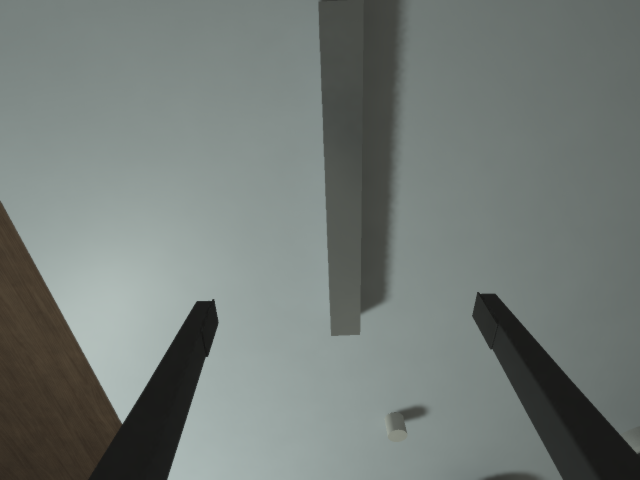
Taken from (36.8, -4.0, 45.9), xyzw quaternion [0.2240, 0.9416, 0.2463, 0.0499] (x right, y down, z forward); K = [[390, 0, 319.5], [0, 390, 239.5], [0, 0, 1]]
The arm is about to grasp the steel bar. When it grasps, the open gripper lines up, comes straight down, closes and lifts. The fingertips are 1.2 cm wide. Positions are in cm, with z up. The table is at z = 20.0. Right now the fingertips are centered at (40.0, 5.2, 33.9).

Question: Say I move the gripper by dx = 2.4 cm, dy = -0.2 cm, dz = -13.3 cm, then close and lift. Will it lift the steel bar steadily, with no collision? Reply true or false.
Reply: true

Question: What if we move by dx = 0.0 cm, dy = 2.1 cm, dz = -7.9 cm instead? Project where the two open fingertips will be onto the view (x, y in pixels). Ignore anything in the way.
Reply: (266, 249) and (435, 245)

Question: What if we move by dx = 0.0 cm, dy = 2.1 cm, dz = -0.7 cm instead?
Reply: (248, 335) and (481, 329)

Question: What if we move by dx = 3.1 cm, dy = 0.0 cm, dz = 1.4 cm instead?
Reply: (139, 364) and (407, 357)

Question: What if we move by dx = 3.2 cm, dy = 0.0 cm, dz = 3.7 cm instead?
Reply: (107, 422) and (419, 413)

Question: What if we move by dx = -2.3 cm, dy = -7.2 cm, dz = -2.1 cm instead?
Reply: (167, 100) and (460, 93)

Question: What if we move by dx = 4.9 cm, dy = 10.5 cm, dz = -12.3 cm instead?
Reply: (272, 325) and (395, 321)

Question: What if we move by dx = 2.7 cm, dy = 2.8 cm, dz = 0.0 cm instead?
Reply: (200, 377) and (431, 371)

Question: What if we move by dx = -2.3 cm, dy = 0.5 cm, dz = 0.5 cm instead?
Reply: (274, 307) and (543, 300)
